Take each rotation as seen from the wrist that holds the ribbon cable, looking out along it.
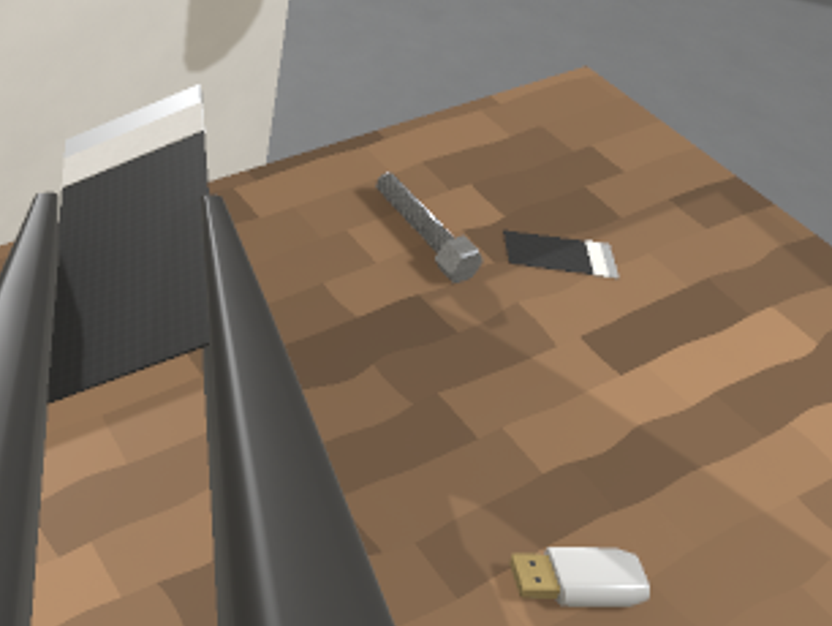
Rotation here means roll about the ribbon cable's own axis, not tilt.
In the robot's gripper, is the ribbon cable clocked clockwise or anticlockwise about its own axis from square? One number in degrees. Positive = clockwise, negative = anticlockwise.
-28
